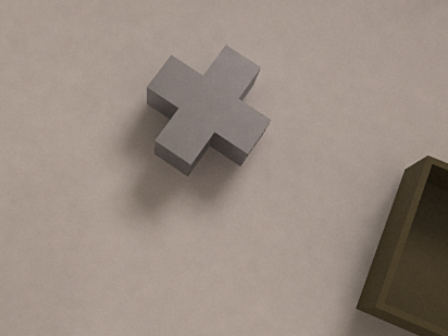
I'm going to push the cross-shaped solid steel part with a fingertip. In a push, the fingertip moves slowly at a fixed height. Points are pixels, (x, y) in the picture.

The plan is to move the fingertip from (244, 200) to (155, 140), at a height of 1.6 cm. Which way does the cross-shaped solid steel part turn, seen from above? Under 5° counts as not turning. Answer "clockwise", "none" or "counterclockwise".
clockwise
